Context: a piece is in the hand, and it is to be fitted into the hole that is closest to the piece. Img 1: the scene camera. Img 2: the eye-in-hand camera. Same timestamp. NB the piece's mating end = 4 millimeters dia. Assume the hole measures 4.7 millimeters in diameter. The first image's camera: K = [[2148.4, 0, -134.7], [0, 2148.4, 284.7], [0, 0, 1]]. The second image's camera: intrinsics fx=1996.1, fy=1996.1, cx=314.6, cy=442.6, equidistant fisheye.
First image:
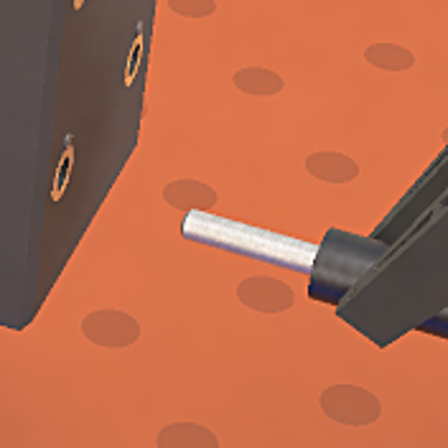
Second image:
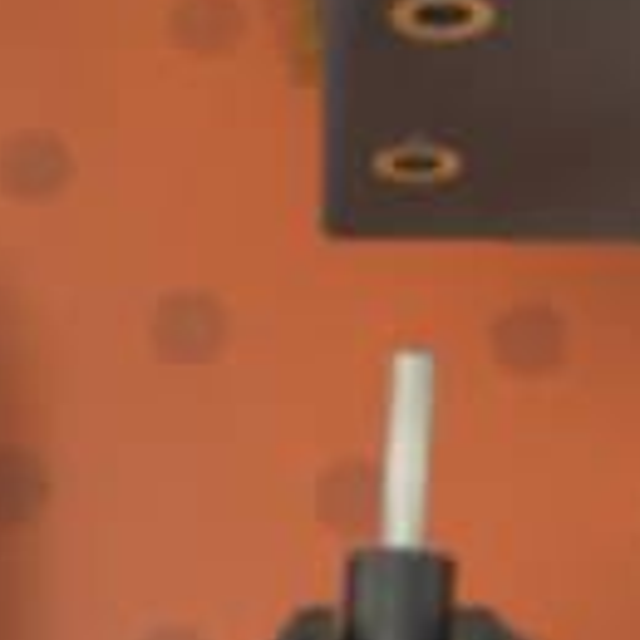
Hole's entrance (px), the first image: x=62, y=173
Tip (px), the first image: x=184, y=222
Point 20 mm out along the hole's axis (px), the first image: x=212, y=215
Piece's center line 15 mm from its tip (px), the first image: x=297, y=256
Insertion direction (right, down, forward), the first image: [-0.92, -0.28, 0.29]
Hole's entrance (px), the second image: x=416, y=163
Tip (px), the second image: x=415, y=354
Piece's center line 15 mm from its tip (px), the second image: x=404, y=525
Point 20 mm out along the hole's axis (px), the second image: x=419, y=385
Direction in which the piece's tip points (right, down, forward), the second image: [0.08, -0.96, 0.28]
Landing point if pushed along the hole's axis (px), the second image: x=413, y=173
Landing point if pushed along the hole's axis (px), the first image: x=60, y=188
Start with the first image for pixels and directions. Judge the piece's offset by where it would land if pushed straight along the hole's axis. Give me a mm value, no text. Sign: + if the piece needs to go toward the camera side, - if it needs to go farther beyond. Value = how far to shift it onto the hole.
1
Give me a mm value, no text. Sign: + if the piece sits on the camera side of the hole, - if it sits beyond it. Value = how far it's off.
-1
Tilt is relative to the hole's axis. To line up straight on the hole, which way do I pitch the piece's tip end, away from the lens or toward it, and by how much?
Toward the lens, 5°
